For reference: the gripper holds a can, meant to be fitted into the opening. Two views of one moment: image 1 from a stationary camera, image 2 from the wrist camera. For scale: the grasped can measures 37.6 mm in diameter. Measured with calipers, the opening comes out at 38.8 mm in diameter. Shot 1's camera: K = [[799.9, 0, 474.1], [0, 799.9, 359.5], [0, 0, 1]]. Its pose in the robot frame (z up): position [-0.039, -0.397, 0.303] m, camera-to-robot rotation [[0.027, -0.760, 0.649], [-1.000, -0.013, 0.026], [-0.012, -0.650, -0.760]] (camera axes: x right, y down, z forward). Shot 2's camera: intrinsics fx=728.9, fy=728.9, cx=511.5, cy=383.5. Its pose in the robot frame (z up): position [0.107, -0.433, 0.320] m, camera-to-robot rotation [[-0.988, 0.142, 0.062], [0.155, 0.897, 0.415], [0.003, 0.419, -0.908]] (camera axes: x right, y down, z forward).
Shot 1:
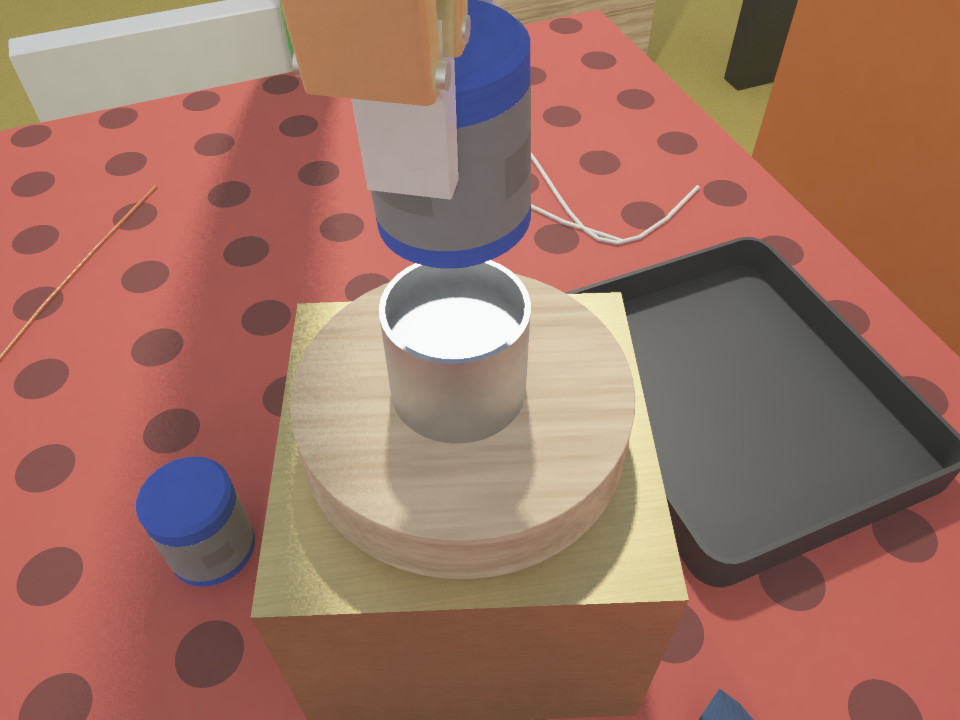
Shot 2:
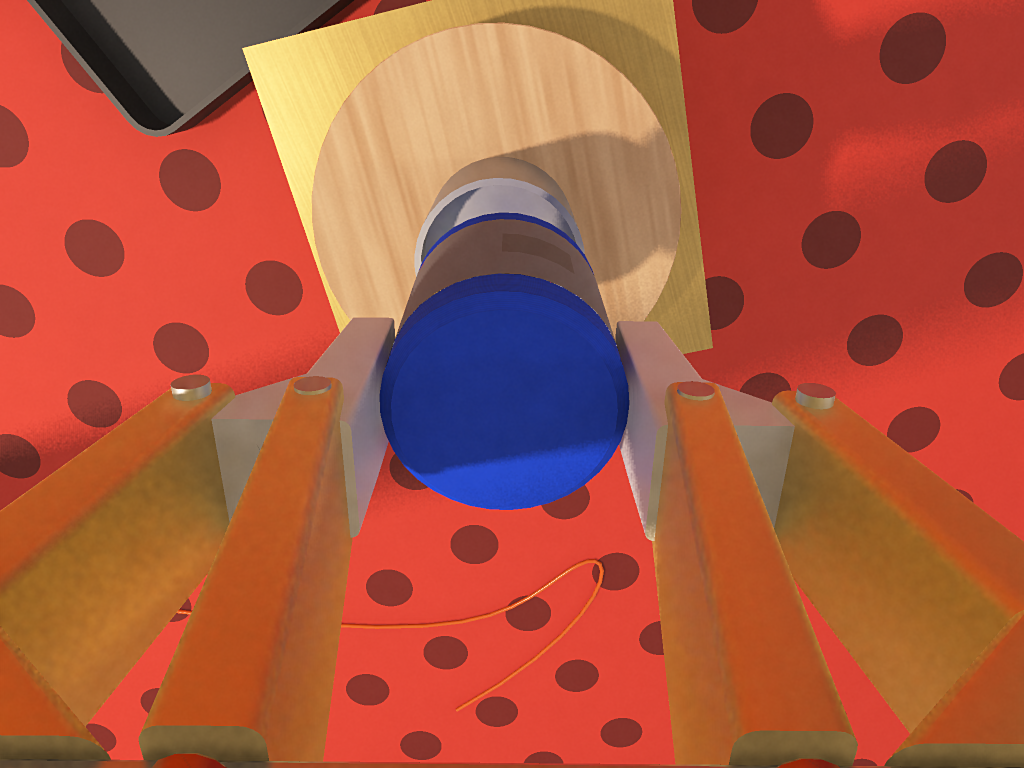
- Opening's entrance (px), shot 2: [499, 265]
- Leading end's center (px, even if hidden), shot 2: [505, 300]
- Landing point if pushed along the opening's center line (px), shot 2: [506, 260]
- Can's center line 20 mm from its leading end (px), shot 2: [505, 339]
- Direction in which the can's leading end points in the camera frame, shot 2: [0.00, -0.46, 0.89]
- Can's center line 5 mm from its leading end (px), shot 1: [453, 206]
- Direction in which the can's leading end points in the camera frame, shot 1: [0.06, 0.65, 0.75]
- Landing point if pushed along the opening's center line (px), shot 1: [458, 310]
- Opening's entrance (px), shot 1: [454, 305]
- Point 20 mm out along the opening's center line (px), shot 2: [498, 290]
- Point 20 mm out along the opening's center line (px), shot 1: [452, 251]
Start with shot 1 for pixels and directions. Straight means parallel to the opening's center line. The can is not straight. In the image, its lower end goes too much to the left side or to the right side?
right
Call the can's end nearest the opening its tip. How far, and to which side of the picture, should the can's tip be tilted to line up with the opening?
3° to the left
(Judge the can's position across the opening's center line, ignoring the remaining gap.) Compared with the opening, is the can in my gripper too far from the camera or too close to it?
It's too close to the camera.
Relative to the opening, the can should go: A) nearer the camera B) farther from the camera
B
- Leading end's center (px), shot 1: [454, 222]
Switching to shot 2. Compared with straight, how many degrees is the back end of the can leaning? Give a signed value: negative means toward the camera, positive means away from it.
+3°
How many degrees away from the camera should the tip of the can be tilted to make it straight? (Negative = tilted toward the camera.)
3°
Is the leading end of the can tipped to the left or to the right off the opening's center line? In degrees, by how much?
0°
